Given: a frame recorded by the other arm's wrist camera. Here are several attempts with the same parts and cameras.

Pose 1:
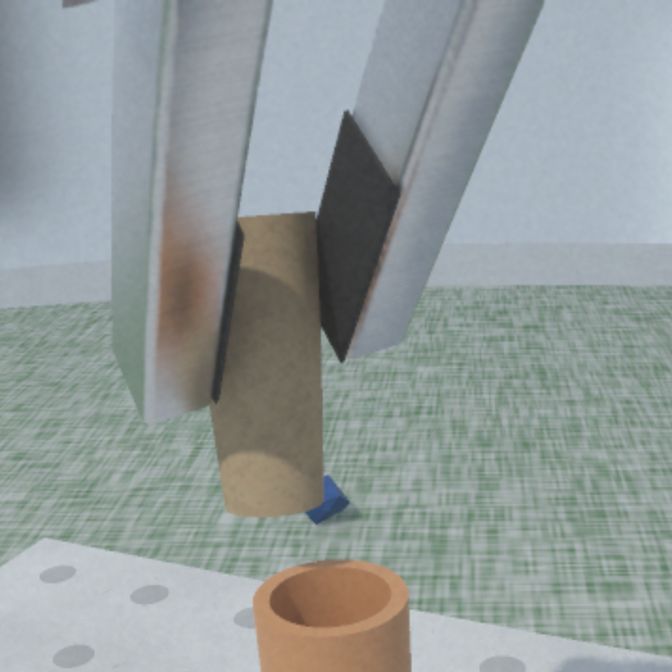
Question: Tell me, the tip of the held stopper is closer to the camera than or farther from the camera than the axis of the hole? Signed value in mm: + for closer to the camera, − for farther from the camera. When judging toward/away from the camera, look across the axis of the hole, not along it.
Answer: -9
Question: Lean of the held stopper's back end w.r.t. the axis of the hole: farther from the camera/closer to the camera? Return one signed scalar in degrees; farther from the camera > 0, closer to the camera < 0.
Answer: 9
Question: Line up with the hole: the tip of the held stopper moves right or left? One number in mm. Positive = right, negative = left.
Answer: 7

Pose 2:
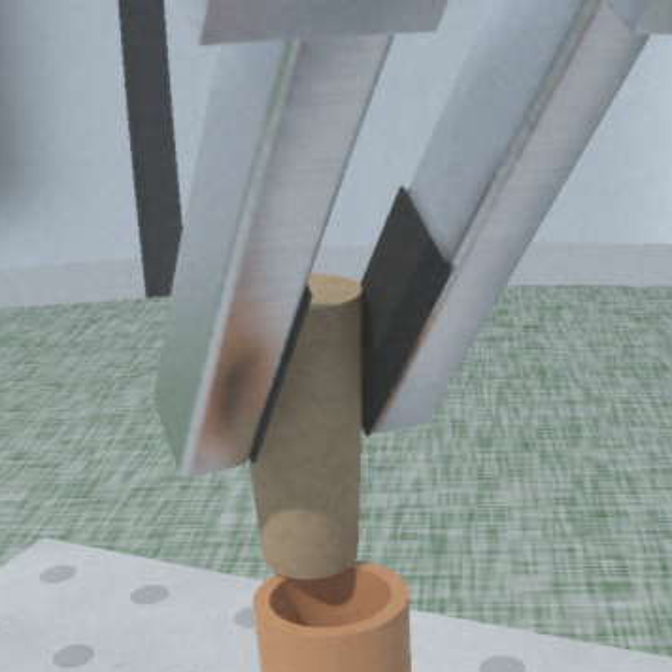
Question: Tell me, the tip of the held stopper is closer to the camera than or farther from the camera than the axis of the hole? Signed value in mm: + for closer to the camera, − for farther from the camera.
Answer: -12
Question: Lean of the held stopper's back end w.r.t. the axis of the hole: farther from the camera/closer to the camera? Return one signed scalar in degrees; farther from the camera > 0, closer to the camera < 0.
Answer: -4
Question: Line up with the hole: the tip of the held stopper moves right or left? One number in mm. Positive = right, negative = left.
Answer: 3

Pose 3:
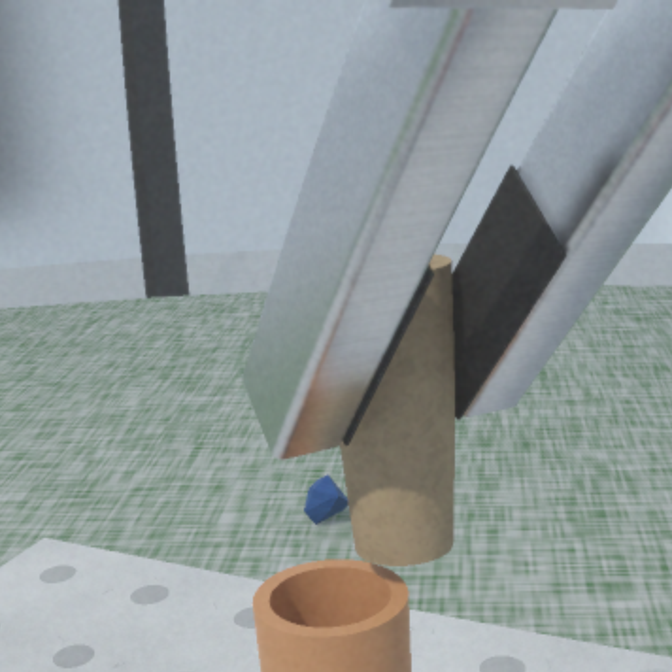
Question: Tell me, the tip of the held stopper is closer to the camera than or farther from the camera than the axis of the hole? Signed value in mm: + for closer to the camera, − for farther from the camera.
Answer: -6
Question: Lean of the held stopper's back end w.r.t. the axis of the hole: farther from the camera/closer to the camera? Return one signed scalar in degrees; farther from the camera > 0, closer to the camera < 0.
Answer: 2
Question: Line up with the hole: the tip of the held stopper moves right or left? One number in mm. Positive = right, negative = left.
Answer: -12

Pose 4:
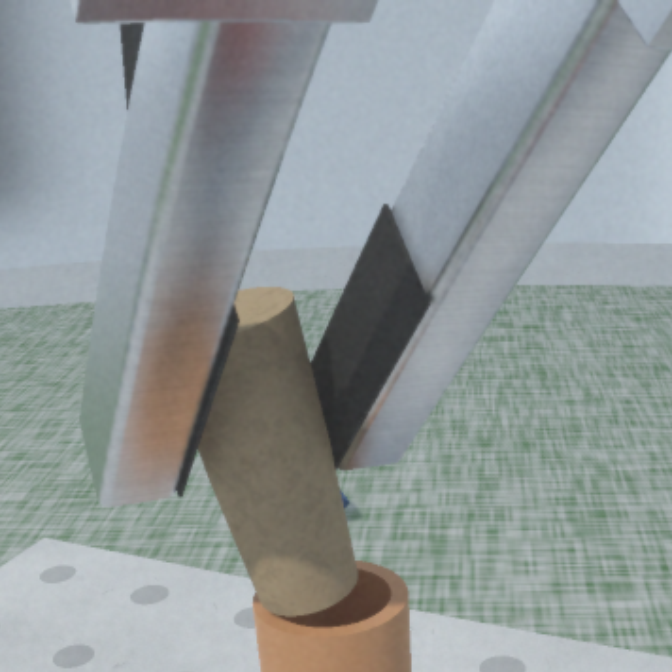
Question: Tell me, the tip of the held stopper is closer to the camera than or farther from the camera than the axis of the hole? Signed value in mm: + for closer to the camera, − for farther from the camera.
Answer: 1
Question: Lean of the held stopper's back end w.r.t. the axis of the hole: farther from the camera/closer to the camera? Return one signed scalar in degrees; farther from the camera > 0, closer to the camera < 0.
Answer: -4
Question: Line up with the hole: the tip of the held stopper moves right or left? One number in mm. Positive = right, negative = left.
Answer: 3

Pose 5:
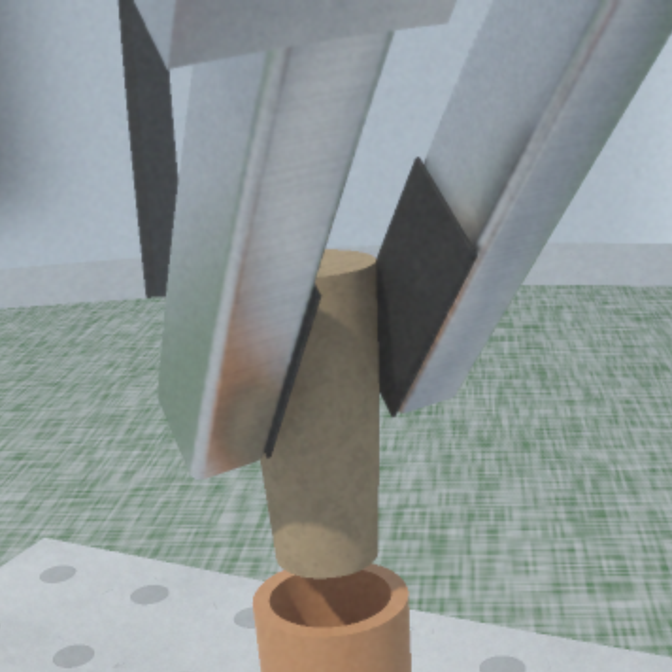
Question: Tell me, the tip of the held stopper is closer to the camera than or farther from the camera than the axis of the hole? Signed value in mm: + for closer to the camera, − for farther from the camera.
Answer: 0
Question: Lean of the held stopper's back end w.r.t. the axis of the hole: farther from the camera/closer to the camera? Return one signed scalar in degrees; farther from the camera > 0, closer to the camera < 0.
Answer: 0
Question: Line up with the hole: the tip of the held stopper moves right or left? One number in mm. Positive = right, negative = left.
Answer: 0

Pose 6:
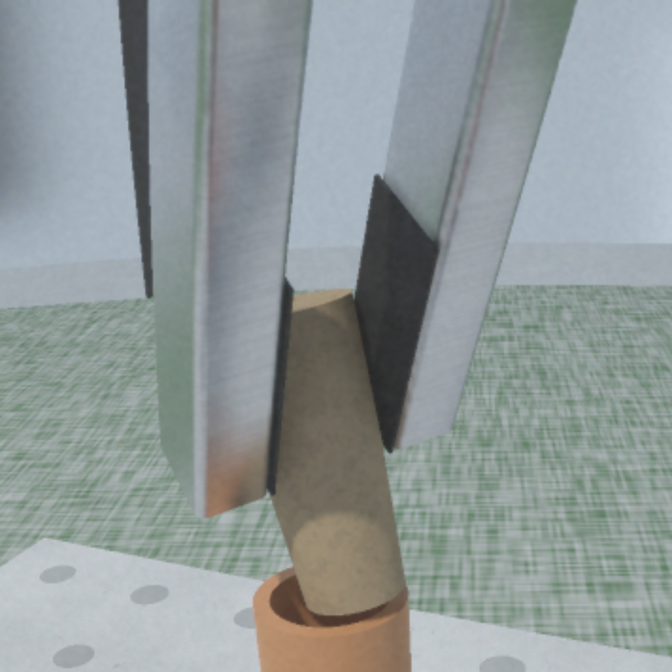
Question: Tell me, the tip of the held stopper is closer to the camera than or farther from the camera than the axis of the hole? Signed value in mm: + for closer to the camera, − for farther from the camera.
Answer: 2
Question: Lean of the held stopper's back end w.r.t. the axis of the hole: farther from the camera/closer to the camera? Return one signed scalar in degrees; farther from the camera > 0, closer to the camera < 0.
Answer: 7
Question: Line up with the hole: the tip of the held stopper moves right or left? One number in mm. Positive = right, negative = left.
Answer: -4

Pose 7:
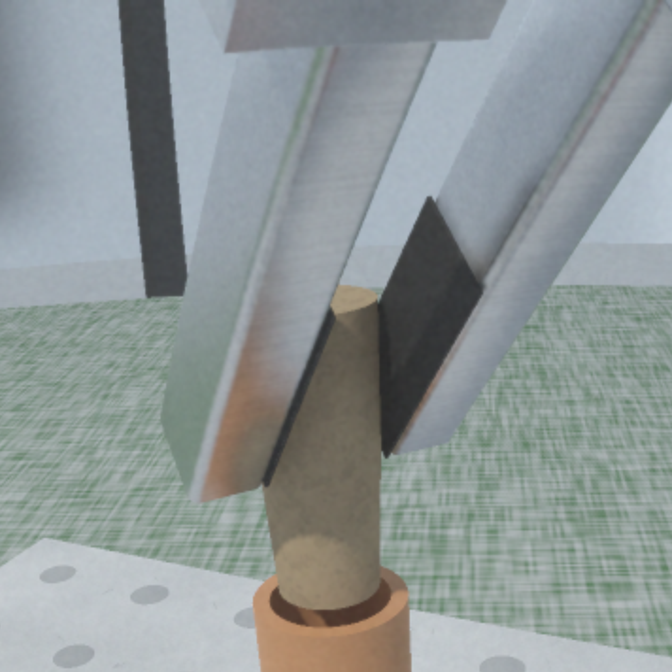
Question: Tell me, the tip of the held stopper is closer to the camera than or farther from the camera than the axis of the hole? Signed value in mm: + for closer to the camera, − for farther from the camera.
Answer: 0
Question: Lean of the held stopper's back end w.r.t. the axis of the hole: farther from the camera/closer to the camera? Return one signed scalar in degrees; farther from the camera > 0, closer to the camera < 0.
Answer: 0
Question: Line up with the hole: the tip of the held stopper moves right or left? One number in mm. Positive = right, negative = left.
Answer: 0
